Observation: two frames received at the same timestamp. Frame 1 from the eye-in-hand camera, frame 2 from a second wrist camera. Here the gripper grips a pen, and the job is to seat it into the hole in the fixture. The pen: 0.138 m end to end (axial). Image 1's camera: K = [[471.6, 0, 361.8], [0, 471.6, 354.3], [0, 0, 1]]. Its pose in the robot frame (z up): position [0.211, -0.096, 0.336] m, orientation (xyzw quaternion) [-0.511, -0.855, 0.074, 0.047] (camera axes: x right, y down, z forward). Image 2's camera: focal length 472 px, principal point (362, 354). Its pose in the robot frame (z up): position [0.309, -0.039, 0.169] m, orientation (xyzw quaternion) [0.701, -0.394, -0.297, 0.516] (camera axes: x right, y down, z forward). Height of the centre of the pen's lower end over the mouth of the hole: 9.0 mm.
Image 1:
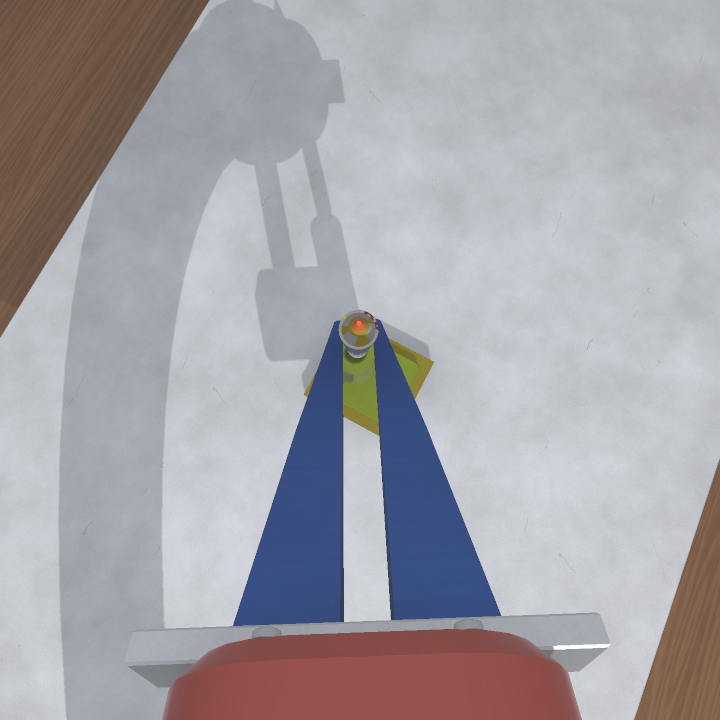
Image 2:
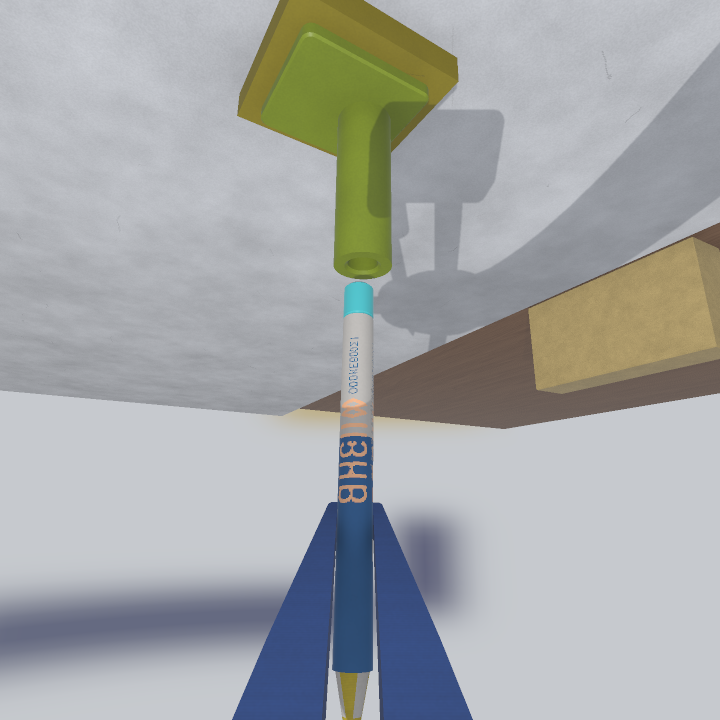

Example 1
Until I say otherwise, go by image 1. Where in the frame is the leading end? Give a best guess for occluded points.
(357, 347)
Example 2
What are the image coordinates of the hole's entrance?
(355, 350)
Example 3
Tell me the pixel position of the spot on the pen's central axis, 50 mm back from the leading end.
(357, 342)
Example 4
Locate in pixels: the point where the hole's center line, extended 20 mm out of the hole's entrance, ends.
(354, 343)
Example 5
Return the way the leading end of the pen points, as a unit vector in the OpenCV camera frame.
[-0.01, 0.03, 1.00]
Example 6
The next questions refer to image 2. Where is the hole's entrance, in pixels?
(362, 266)
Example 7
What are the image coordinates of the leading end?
(358, 288)
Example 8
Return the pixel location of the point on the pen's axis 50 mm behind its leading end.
(356, 417)
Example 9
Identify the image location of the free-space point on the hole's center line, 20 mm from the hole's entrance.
(362, 315)
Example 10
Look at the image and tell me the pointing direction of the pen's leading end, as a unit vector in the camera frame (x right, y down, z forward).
[0.01, -0.90, 0.43]
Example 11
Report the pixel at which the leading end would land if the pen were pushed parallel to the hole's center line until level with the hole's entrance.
(359, 266)
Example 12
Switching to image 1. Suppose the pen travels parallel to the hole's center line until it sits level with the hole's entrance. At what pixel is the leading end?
(357, 350)
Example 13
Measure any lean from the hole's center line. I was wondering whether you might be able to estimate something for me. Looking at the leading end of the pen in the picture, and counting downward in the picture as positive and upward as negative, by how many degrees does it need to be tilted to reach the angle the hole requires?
+9°
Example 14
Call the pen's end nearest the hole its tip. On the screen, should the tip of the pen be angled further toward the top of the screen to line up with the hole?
No
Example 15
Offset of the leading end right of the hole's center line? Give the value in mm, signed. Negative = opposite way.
1.4
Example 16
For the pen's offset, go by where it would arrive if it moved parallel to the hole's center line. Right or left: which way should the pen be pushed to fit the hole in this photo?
It should be pushed to the left.
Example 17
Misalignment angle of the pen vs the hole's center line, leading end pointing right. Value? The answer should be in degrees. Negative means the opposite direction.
0
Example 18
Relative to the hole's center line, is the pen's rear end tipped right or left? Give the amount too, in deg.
0 degrees
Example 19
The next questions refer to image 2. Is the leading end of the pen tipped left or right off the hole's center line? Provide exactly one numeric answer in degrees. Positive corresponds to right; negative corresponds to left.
0
